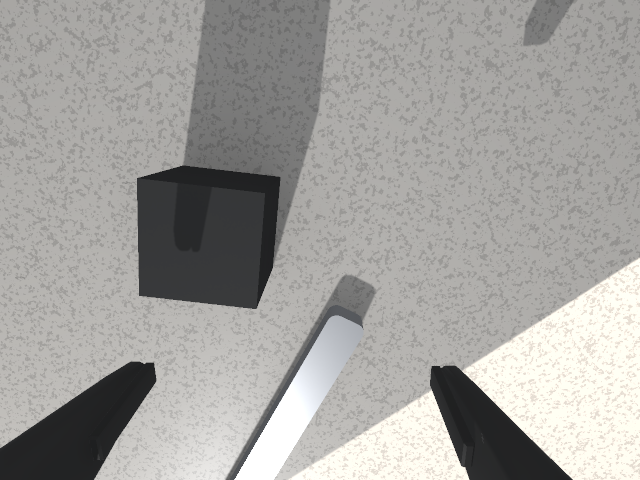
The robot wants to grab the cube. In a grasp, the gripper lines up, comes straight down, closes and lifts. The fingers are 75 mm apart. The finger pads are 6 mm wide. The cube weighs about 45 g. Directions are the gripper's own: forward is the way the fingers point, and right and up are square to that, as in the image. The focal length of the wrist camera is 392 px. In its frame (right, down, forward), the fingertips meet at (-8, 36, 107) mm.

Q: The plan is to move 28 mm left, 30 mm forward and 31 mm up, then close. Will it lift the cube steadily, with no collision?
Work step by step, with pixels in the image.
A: Open fingertips: (99, 232) and (327, 233)
Their height above the table: 25 mm
Way in: clear.
The fingers overlap it by 12 mm from their tips.
Width at the pads: 37 mm
Once gripped, the pads press on it about 5° from head-on.
Weight: about 45 g
Center of mass: (216, 230), 1 mm horizontally from the middle of where it's gripped
The pads can hold that.
Answer: Yes.

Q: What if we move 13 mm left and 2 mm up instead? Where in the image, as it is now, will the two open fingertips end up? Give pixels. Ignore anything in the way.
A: (109, 364) and (383, 367)

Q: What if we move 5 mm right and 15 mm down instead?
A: (180, 416) and (444, 420)

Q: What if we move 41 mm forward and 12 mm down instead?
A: (205, 333) and (401, 335)

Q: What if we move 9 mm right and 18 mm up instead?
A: (180, 311) and (469, 314)

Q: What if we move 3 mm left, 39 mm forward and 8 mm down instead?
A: (194, 328) and (395, 330)
